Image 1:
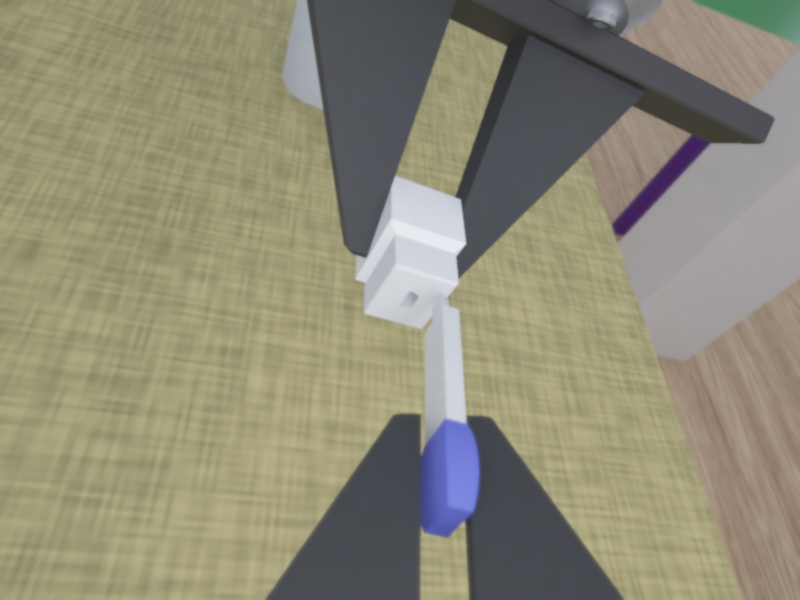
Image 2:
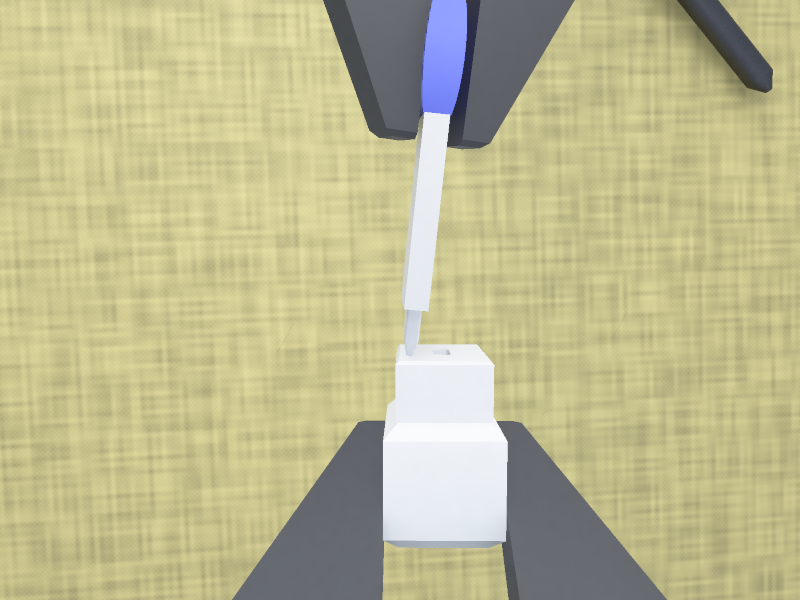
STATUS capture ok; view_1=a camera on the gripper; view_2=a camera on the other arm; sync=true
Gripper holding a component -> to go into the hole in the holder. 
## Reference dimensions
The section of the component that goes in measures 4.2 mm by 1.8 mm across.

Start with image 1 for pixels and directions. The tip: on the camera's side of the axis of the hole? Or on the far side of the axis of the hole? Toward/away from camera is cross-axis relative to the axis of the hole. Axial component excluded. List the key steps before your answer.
Image 1: tip at (440, 296), hole at (409, 300)
Image 2: tip at (408, 354), hole at (441, 352)
Let g be the gap along the axis, d the offset away from image 1's camera, and s the offset to the right in image 1
s ≈ 5.6 mm
In image 1 it looks -0.5 mm out along the axis: 0.77 g + 0.64 d - 0.02 s = -0.5
In image 2 it looks -0.3 mm out along the axis: 0.99 g + 0.14 d - 0.09 s = -0.3
Solving: g = 0.4 mm, d = -1.0 mm
Answer: Camera's side
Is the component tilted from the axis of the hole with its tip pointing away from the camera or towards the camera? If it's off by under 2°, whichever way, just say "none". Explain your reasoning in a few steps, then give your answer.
Tip at (440, 296)
30 mm back along its center line: (445, 437)
If it were straight, that would be at (451, 453)
The difference has a component of 14.0 px towards the camera
At about 3.1 px/mm, that's 14.0 / 3.1 = 4.5 mm
Its back end leans asin(4.5 / 30) = 9° that way, so its tip points away from the camera
Answer: Away
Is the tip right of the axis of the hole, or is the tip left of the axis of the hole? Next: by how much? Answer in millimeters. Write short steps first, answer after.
Tip at (440, 296), hole at (409, 300)
Gap along the axis ≈ 0.3 mm
Pushed straight in, it lands at (440, 295)
Its miss has a component of 30.9 px right
Scale that way ≈ 5.53 px/mm
Offset = 30.9 / 5.53 = 5.6 mm
Answer: 5.6 mm right
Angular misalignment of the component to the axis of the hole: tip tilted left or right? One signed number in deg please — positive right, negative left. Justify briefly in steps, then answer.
Tip at (440, 296)
30 mm back along its center line: (445, 437)
If it were straight, that would be at (451, 453)
The difference has a component of 6.6 px left
At about 6.99 px/mm, that's 6.6 / 6.99 = 0.9 mm
Its back end leans asin(0.9 / 30) = 2° that way, so its tip points right
Answer: 2
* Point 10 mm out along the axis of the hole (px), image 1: (410, 345)
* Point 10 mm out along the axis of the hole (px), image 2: (441, 278)
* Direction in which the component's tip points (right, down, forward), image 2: [-0.10, 0.98, 0.19]
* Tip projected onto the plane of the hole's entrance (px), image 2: (408, 356)
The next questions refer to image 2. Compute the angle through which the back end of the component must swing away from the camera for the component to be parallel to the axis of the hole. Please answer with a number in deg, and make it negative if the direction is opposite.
7
